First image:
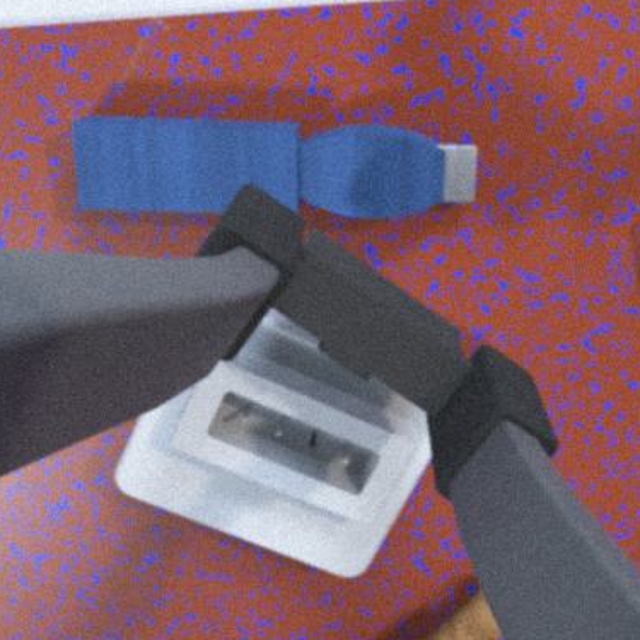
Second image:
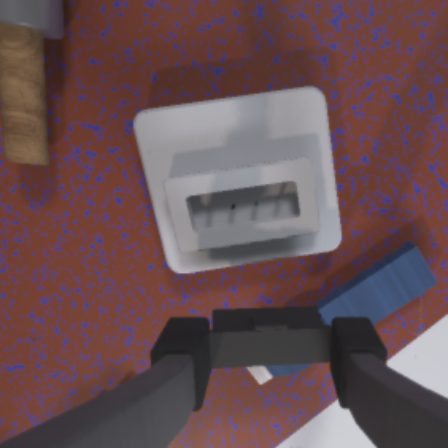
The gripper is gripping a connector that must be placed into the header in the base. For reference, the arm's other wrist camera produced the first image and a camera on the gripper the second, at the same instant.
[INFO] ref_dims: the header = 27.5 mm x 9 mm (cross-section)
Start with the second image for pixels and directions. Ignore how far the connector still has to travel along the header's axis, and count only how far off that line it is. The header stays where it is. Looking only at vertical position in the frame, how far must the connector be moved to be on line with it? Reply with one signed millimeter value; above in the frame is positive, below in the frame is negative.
+29.1 mm
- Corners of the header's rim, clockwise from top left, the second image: [185, 196], [295, 180], [301, 216], [193, 233]
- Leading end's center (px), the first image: [373, 302]

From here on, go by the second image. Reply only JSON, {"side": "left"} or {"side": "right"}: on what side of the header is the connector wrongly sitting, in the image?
{"side": "right"}

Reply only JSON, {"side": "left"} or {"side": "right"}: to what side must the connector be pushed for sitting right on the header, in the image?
{"side": "left"}

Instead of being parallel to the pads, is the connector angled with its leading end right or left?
Left
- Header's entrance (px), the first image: [294, 445]
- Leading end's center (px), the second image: [264, 322]

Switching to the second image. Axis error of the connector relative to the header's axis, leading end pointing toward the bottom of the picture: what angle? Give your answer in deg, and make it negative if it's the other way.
-3
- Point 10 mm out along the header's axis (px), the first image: [289, 476]
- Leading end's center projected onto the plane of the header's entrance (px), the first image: [373, 292]
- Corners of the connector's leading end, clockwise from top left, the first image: [314, 226], [462, 331], [429, 373], [282, 272]
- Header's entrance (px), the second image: [244, 206]
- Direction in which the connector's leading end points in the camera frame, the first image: [-0.03, -0.28, 0.96]

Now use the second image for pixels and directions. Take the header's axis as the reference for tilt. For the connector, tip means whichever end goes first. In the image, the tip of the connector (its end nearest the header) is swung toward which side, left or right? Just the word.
left

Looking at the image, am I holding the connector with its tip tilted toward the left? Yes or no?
Yes
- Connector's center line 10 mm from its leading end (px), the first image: [369, 319]
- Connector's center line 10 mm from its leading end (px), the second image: [268, 337]

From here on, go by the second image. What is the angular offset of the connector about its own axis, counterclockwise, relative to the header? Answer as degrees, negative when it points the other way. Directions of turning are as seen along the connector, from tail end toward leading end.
-9

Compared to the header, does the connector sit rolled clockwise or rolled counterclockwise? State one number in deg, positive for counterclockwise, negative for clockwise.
-9
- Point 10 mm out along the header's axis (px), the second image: [242, 211]
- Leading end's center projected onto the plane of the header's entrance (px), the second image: [264, 317]

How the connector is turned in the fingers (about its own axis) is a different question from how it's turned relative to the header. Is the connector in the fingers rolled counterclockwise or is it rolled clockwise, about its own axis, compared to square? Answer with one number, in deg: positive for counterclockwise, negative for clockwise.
0
